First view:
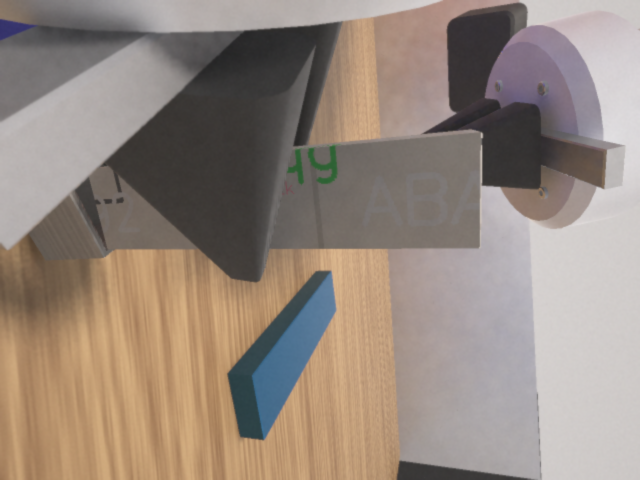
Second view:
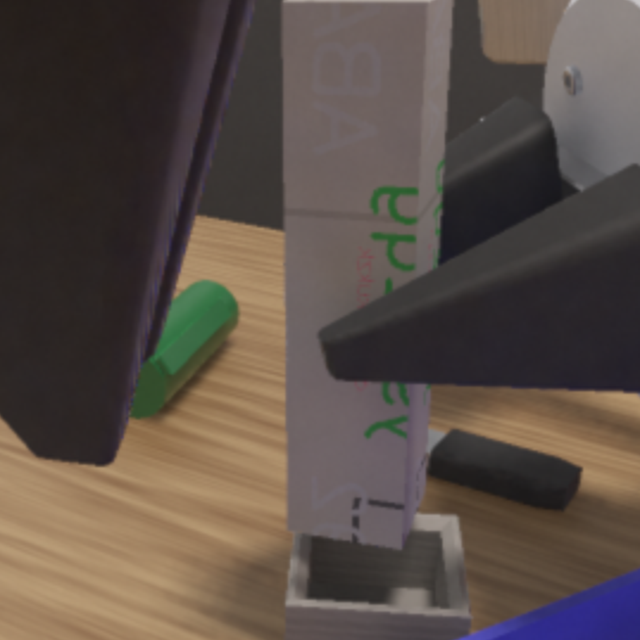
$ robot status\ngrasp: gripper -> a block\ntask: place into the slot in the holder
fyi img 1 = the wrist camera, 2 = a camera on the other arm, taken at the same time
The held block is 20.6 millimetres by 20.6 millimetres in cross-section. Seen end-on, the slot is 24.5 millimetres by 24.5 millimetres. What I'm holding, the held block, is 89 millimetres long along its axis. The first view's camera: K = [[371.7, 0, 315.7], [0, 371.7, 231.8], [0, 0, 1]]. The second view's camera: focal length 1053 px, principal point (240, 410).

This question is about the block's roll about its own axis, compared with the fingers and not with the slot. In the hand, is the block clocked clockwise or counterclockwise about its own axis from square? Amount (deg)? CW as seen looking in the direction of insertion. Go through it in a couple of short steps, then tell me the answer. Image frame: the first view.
Across its tip, its midline runs from (119, 164) to (136, 237)
Square in the fingers, that would run from (106, 171) to (147, 229)
So it's rolled about 27° clockwise
Answer: 27° clockwise
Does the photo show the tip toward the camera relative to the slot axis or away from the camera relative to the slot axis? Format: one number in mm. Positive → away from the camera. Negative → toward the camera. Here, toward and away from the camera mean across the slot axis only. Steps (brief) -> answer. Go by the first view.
The first view: tip at (128, 202), slot at (119, 183)
The second view: tip at (357, 511), slot at (377, 556)
Let g be the gap along the axis, d the offset away from the first view's camera, and s the offset downward in the first view
s ≈ 5.4 mm
In the first view it looks 1.2 mm out along the axis: 0.7 g + 0.71 d - 0.02 s = 1.2
In the second view it looks 7.8 mm out along the axis: 0.82 g - 0.55 d + 0.16 s = 7.8
Solving: g = 5.8 mm, d = -3.9 mm
Answer: -3.9
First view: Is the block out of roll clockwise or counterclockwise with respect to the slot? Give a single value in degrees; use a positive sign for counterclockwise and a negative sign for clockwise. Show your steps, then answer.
Across its tip, its midline runs from (119, 164) to (136, 237)
Matched to the slot, that would run from (112, 166) to (142, 234)
So it's rolled about 14° clockwise
Answer: -14
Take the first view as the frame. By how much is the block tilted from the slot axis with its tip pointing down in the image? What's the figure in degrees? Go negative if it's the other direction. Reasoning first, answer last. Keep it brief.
Tip at (128, 202)
50 mm back along its center line: (297, 193)
If it were straight, that would be at (296, 185)
The difference has a component of 7.5 px down in the image
At about 4.31 px/mm, that's 7.5 / 4.31 = 1.7 mm
Its back end leans asin(1.7 / 50) = 2° that way, so its tip points up in the image
Answer: -2
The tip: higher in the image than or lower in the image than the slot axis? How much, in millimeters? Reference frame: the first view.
5.4 mm lower
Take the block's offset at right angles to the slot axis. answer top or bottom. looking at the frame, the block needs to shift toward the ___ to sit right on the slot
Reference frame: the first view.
top
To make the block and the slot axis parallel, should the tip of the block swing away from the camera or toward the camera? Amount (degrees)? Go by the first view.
0°
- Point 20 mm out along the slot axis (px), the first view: (176, 176)
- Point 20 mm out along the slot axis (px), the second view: (384, 460)
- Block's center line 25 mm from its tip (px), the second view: (361, 387)
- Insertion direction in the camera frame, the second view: [0.00, 0.89, 0.46]
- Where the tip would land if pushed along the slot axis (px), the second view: (356, 537)
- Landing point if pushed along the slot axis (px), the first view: (111, 203)
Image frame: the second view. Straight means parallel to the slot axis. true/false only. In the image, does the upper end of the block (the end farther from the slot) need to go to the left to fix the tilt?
false
